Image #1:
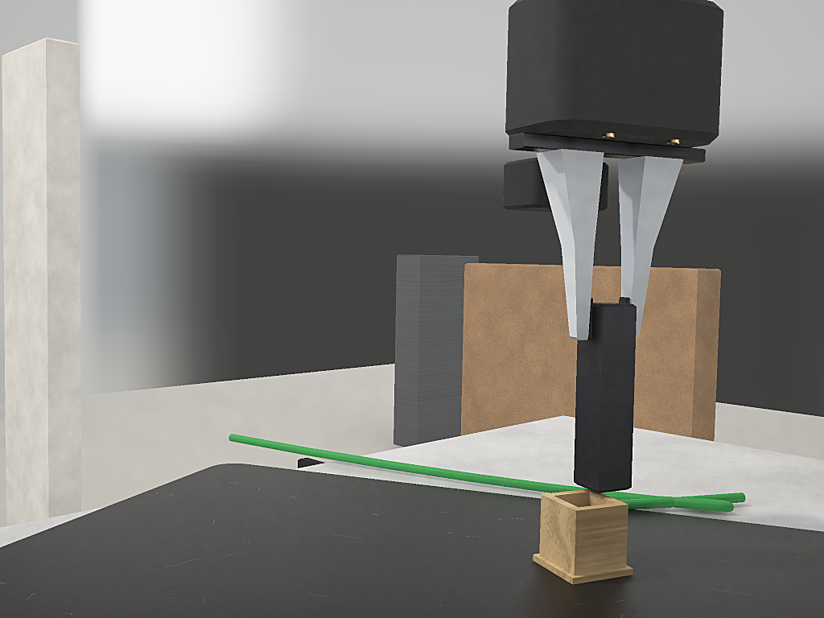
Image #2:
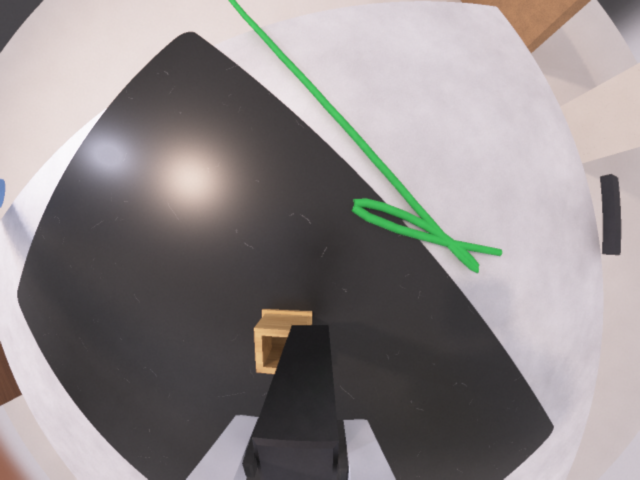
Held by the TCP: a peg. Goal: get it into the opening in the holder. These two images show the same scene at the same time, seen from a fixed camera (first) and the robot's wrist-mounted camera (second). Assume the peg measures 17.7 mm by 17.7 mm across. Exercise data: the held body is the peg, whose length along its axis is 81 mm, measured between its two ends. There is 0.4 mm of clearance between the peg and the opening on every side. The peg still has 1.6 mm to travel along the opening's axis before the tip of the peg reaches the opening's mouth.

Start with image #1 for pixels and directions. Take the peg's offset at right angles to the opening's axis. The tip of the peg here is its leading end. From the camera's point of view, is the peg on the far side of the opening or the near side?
The far side
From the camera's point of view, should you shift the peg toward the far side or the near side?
The near side
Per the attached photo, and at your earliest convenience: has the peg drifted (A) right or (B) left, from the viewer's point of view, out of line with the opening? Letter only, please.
A
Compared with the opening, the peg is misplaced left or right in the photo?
Right
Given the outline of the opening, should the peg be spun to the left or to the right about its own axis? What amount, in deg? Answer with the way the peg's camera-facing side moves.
1 degree left
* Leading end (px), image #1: (602, 487)
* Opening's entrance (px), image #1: (583, 499)
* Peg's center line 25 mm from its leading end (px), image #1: (603, 430)
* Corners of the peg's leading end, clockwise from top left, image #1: (577, 484), (605, 481), (627, 489), (599, 493)
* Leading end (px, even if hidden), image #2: (310, 341)
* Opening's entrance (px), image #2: (279, 353)
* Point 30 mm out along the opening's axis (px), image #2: (268, 382)
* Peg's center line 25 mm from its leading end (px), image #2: (307, 363)
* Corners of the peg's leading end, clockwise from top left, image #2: (294, 326), (326, 326), (326, 354), (295, 354)
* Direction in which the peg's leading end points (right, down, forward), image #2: [0.00, 0.02, 1.00]
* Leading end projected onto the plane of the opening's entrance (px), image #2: (310, 339)
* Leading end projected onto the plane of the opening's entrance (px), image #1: (602, 490)
